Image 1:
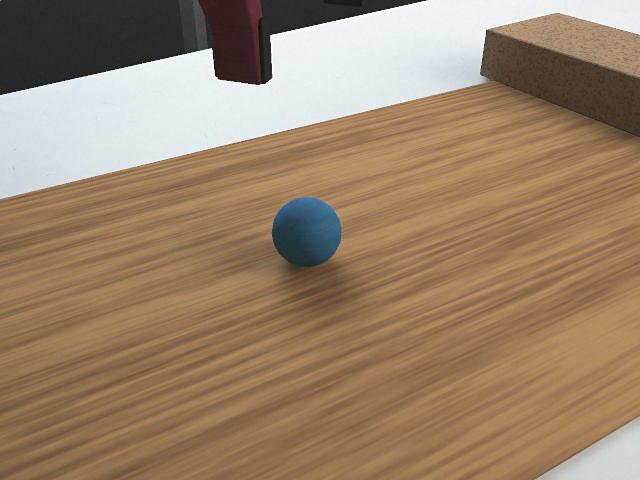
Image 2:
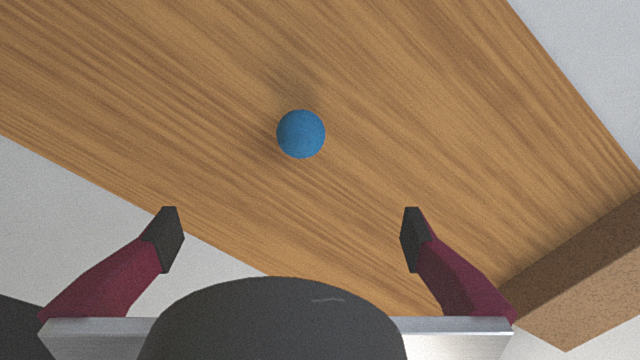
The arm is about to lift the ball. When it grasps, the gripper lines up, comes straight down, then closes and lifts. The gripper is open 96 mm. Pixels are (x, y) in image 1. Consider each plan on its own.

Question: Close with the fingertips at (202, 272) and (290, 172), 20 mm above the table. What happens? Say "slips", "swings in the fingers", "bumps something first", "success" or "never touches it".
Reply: never touches it

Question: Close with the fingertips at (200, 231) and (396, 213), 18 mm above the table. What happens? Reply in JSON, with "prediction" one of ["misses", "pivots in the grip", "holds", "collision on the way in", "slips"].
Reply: {"prediction": "holds"}

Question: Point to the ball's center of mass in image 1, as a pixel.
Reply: (306, 232)

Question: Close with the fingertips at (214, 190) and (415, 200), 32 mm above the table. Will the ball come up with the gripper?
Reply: No

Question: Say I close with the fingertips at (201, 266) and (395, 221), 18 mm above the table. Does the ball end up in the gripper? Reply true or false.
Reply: true

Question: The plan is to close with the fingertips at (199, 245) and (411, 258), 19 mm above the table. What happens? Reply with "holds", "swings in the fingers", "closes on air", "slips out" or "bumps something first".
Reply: slips out
